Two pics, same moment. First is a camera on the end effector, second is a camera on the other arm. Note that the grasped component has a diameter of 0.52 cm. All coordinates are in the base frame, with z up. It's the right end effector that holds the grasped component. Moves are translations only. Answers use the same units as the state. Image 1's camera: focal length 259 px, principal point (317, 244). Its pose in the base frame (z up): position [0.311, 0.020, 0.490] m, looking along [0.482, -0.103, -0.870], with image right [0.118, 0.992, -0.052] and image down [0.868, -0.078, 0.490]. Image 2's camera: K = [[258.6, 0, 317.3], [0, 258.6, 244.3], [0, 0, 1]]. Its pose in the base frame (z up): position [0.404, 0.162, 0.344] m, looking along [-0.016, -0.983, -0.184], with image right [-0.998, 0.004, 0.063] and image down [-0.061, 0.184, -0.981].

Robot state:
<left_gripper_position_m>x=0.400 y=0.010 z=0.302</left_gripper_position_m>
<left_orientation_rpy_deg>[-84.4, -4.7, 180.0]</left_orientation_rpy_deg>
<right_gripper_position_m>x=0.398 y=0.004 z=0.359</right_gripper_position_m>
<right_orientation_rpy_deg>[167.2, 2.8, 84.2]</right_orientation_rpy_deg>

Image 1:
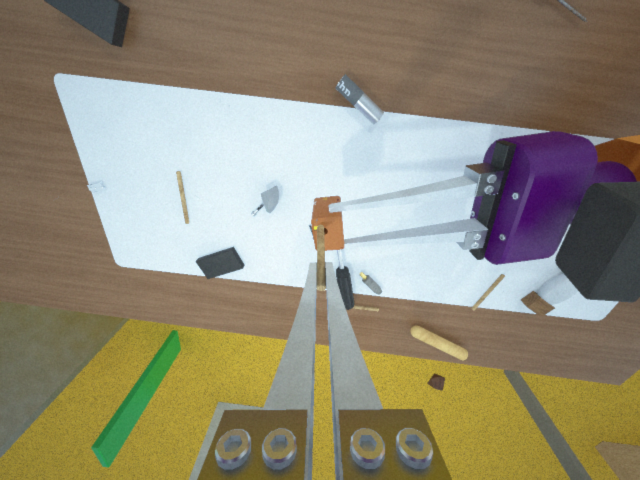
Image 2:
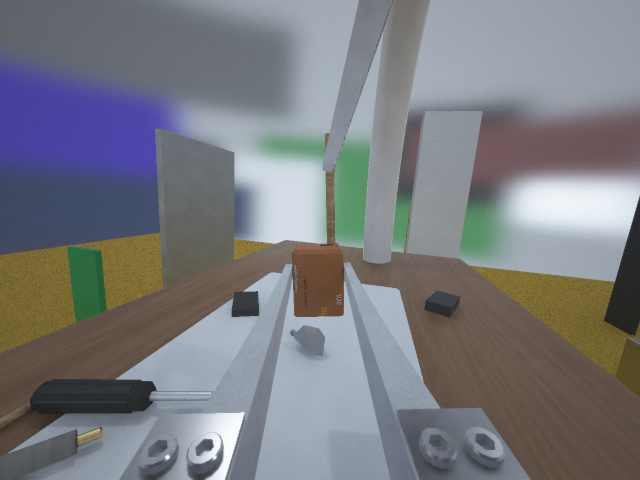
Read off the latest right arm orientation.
[167.2, 2.8, 84.2]

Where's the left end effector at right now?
x=0.400 y=0.010 z=0.302
